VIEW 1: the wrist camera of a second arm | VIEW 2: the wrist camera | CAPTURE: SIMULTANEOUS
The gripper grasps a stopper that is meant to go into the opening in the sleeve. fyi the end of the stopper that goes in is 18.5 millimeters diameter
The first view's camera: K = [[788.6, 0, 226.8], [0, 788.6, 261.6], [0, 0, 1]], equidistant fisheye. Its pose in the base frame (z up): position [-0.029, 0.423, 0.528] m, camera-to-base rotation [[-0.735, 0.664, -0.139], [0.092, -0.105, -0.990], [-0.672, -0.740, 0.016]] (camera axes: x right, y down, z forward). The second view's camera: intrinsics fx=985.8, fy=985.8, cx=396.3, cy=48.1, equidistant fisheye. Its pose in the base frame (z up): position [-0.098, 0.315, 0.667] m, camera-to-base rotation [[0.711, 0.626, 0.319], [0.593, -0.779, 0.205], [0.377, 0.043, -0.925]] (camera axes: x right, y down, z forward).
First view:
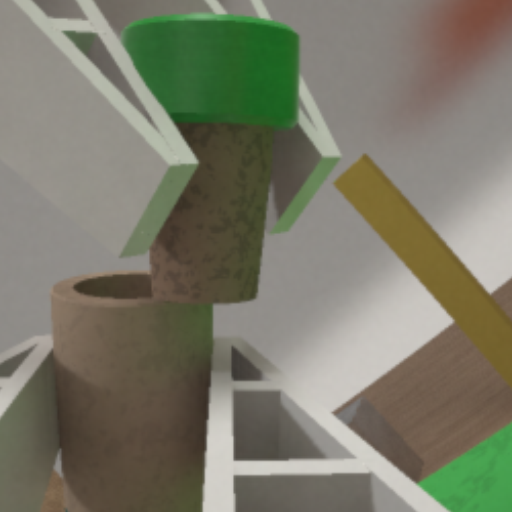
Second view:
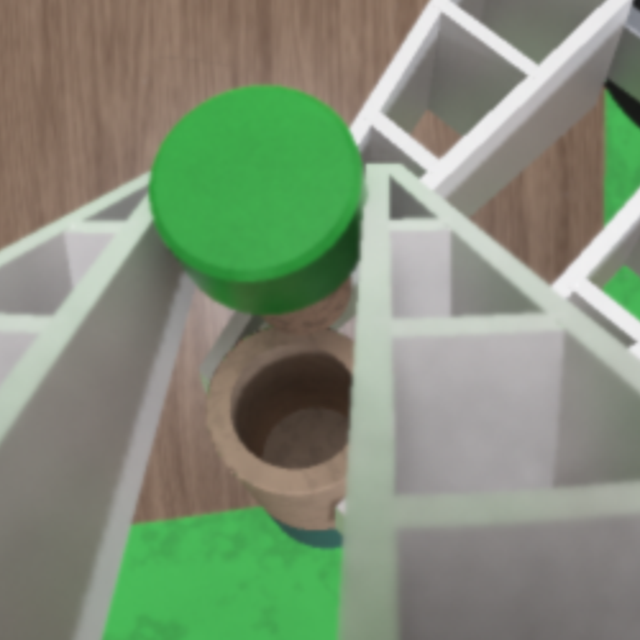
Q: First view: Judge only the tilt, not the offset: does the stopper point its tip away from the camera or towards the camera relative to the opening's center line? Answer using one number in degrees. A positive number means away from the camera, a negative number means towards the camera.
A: -4

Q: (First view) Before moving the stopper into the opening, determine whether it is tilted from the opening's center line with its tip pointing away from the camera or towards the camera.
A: towards

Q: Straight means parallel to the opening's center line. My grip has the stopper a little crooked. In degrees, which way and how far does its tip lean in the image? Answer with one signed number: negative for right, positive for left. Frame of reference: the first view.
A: 2°

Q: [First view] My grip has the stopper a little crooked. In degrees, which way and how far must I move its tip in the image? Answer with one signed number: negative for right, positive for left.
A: -2°

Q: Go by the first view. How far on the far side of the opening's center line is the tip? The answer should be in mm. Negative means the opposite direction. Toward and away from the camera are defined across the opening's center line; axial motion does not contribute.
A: -14.4

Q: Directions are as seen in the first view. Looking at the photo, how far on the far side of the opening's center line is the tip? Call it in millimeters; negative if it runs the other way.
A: -14.4
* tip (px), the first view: [204, 295]
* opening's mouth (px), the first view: [131, 285]
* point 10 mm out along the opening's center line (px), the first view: [130, 224]
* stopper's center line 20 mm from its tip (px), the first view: [207, 157]
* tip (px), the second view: [301, 287]
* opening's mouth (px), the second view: [295, 405]
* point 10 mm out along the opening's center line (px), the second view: [287, 387]
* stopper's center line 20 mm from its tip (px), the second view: [279, 236]
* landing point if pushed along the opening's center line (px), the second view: [302, 291]
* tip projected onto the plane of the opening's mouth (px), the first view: [204, 304]
